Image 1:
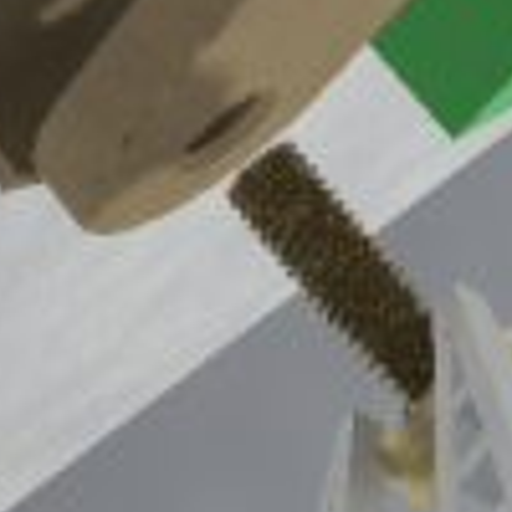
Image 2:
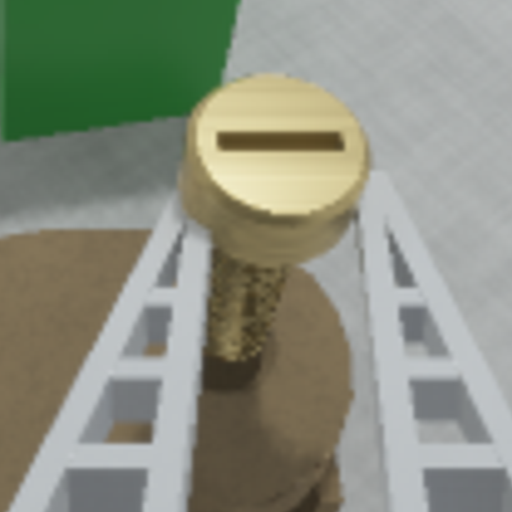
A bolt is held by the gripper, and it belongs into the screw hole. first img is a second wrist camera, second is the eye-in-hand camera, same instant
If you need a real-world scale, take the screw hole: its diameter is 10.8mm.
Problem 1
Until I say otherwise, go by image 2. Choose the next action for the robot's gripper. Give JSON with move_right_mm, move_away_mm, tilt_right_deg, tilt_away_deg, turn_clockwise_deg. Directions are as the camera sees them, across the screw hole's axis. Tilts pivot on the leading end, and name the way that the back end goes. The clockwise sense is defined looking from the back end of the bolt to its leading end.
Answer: {"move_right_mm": 0.0, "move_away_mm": 0.0, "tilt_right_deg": 0, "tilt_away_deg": 0, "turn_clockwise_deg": 0}
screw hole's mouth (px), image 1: (228, 131)
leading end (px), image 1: (258, 168)
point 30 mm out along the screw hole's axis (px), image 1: (409, 350)
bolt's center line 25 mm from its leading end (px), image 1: (411, 351)
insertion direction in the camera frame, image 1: [-0.64, -0.74, 0.19]
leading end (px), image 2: (228, 324)
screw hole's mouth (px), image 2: (222, 345)
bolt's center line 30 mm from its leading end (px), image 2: (268, 185)
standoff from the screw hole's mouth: 5.2 mm
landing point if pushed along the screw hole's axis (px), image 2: (222, 345)
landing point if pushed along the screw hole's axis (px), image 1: (228, 131)
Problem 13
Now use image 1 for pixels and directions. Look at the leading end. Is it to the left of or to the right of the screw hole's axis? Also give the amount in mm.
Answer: 0.0 mm
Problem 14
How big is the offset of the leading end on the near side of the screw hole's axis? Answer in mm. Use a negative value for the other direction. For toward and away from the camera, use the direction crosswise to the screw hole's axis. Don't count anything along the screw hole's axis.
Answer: 0.0
